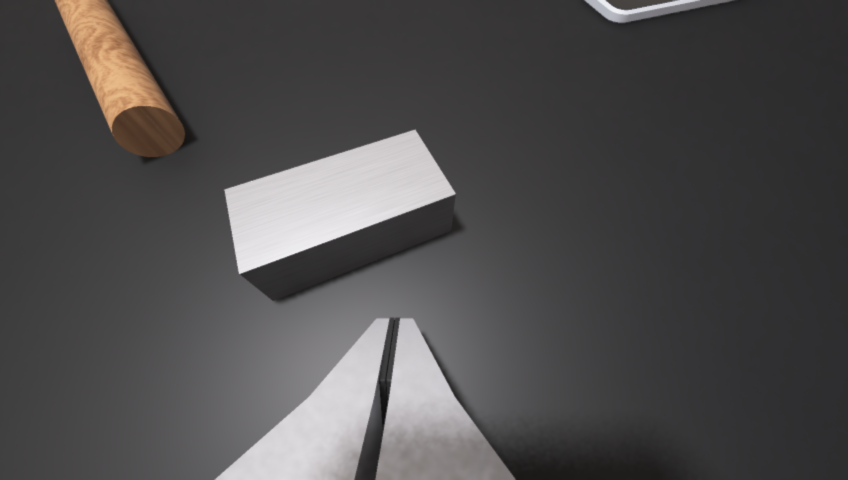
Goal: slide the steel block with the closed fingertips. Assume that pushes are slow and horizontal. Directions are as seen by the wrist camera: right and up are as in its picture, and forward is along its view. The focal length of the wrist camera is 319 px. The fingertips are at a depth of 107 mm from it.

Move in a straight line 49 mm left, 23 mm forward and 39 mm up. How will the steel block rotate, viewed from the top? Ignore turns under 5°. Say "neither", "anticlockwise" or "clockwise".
clockwise
